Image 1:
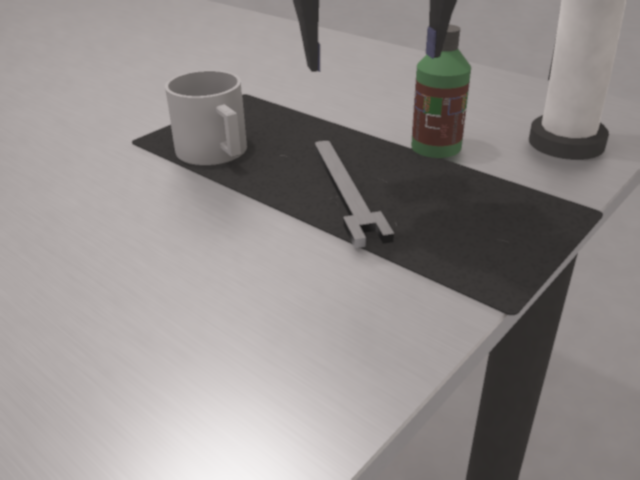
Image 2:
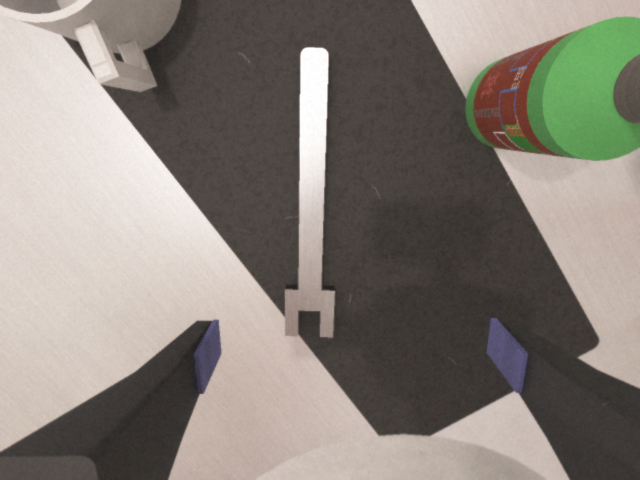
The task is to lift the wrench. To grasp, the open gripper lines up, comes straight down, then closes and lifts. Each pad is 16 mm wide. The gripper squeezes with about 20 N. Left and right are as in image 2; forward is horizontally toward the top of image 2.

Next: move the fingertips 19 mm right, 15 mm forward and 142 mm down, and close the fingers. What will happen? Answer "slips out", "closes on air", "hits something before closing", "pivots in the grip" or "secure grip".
secure grip
